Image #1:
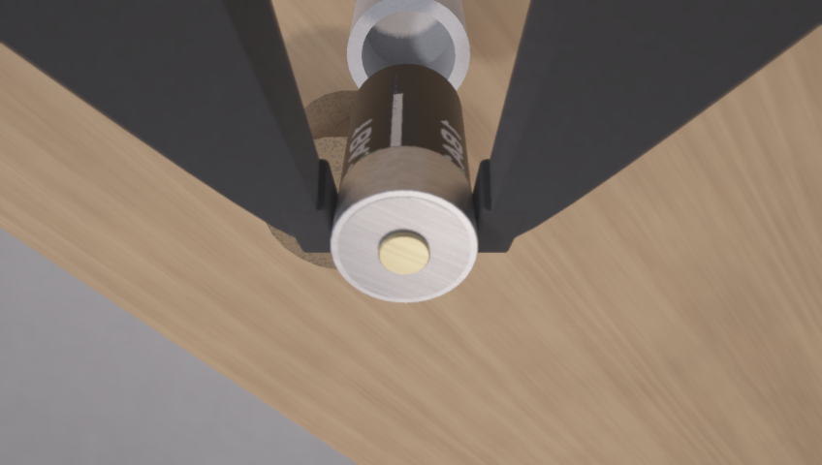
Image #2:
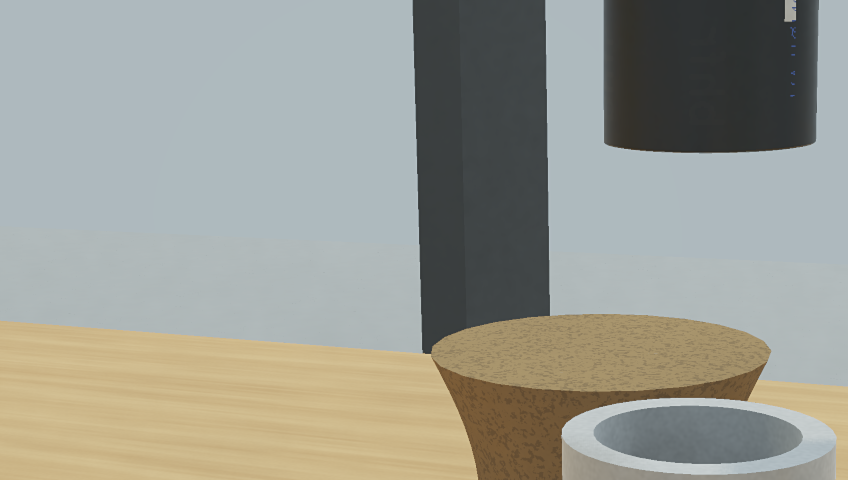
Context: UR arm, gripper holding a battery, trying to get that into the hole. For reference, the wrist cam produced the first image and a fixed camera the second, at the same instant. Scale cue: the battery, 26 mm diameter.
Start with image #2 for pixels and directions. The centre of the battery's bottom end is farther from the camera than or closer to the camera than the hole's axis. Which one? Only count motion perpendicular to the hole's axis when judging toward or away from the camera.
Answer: Closer
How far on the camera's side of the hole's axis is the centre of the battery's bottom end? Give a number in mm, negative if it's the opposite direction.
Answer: +1.5
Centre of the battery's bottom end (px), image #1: (407, 114)
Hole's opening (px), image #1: (408, 57)
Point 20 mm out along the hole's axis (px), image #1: (408, 88)
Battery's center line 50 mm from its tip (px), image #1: (404, 251)
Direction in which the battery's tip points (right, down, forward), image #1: [0.01, -0.62, 0.78]
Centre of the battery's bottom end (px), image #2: (708, 143)
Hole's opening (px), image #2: (696, 432)
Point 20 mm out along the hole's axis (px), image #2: (697, 281)
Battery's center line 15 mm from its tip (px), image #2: (709, 22)
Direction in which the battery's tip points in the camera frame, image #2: [0.02, 0.99, 0.16]
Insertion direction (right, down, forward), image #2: [0.03, 0.99, 0.16]
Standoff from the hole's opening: 37.8 mm
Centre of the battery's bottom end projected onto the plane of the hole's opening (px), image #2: (707, 436)
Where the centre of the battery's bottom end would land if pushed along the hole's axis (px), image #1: (407, 50)
